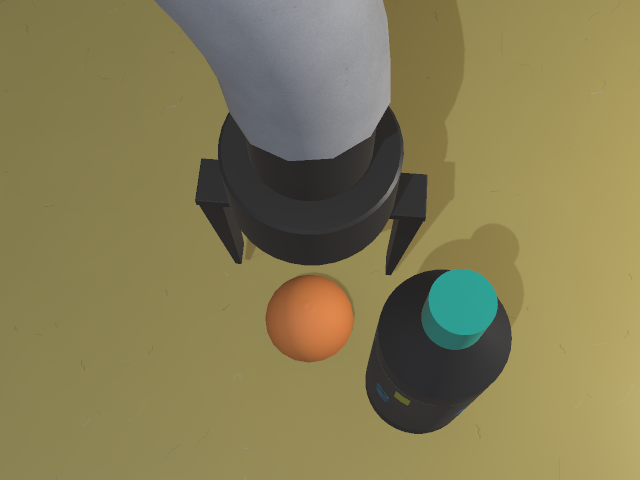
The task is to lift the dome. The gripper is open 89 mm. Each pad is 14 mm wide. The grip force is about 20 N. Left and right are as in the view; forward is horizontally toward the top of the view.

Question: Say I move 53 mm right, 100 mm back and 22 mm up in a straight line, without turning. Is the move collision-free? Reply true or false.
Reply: false
